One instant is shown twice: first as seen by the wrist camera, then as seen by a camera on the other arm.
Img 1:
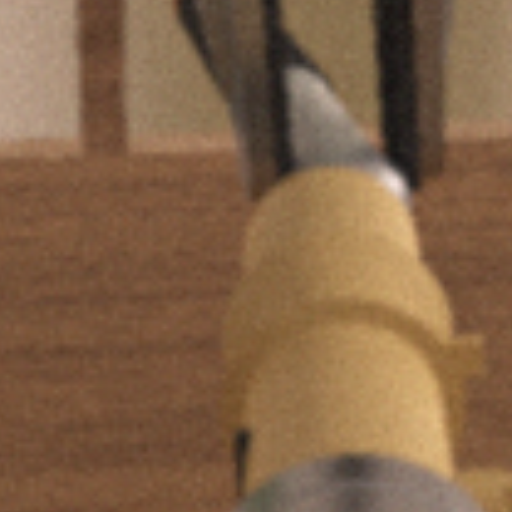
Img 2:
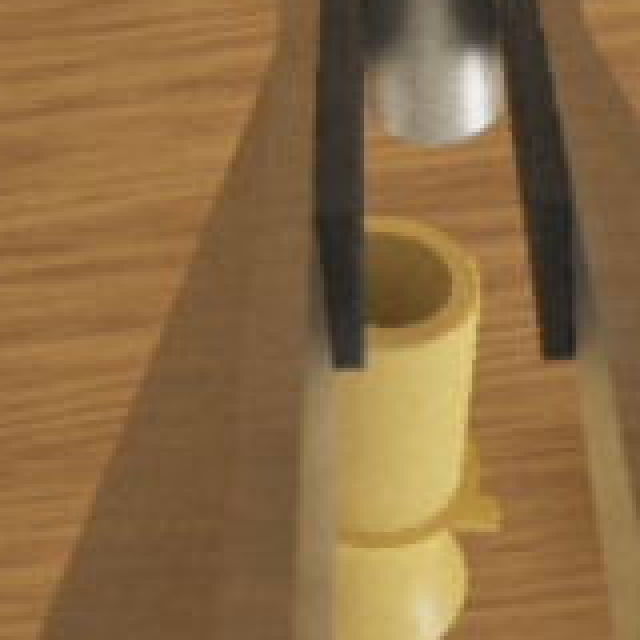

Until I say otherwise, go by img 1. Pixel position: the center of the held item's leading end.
(329, 248)
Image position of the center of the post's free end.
(360, 218)
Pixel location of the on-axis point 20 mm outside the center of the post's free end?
(391, 262)
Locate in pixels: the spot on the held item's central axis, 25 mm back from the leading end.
(336, 339)
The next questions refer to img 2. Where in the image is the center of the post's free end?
(435, 117)
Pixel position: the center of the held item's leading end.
(384, 278)
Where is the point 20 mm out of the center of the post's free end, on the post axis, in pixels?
(448, 293)
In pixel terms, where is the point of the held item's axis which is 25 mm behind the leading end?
(371, 460)
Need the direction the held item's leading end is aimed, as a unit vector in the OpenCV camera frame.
[0.02, -0.86, -0.52]
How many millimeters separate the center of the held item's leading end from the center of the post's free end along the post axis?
16.7 mm
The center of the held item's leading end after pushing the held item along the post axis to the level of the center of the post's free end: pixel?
(371, 130)
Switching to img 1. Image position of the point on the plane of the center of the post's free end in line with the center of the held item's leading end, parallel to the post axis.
(308, 212)
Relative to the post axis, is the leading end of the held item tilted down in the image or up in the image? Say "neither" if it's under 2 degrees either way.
up
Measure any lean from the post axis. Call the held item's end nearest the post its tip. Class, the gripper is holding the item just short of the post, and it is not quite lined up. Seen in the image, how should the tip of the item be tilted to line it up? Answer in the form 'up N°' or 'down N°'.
down 6.2°
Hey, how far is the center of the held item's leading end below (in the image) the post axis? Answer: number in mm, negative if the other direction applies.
-0.8
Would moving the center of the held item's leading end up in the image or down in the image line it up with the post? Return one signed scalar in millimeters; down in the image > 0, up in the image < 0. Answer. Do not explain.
0.8
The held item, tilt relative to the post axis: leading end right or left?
right
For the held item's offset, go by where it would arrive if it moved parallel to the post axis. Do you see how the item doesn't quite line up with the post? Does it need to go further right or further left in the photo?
It needs to go further right.
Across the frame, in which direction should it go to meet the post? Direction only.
right
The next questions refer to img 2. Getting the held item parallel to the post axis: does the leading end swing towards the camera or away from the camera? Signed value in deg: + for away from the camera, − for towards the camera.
5.6
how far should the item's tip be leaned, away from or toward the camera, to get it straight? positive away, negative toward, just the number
+5.6°
